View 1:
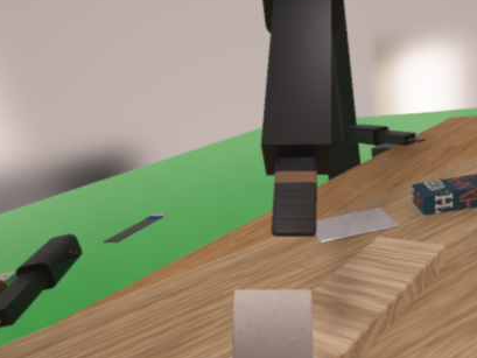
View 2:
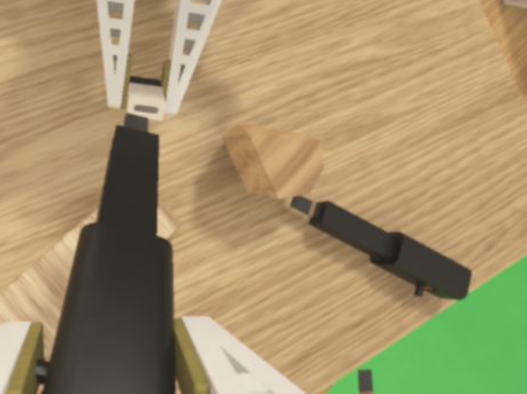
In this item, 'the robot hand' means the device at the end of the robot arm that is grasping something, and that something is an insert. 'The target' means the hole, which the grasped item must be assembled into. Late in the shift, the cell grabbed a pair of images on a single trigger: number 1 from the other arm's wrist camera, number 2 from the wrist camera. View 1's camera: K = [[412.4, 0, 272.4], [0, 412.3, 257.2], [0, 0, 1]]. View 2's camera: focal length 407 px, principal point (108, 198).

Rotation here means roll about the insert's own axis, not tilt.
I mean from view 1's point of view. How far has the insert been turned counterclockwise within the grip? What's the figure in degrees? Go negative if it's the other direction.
13
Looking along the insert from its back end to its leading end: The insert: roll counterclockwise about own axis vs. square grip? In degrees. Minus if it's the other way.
-13
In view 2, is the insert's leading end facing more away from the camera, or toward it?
away
